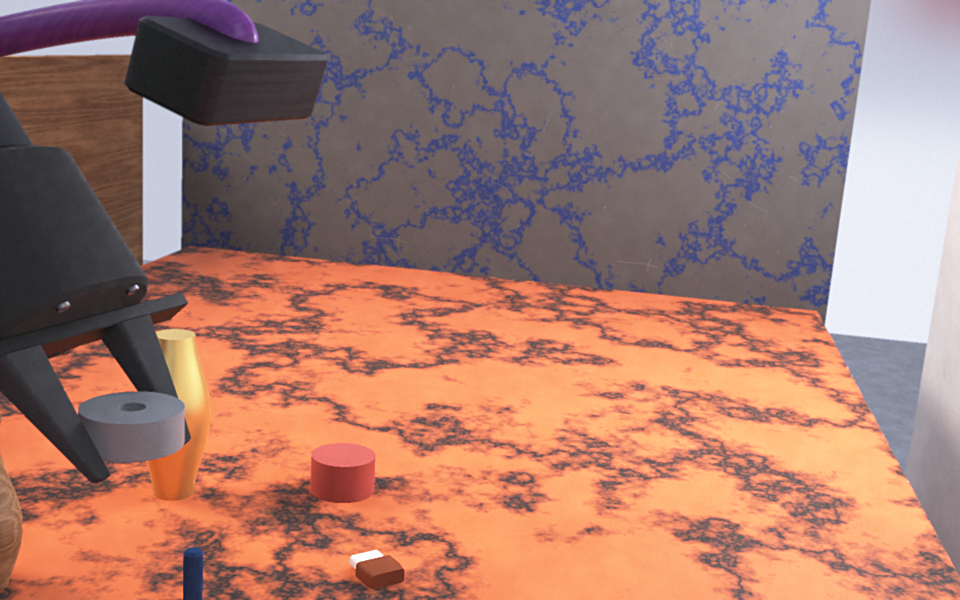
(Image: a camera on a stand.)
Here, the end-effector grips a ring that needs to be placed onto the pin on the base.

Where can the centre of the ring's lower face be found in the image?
(132,444)
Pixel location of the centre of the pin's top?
(193,550)
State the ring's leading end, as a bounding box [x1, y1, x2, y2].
[78, 427, 184, 462]
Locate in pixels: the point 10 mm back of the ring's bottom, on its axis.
(132,418)
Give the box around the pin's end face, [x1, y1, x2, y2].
[186, 547, 200, 553]
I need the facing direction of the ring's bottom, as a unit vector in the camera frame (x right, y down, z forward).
[-0.07, 0.98, 0.21]
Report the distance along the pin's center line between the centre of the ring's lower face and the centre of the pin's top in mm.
58.6 mm
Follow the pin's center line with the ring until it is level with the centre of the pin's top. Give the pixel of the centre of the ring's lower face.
(132,590)
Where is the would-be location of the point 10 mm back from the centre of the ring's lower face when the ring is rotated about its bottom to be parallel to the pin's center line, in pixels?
(131,418)
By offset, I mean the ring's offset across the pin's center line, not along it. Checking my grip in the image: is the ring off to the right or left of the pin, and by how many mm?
Left, 23.0 mm
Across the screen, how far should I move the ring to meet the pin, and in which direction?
23.0 mm to the right
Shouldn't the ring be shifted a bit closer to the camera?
No
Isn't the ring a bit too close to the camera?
Yes
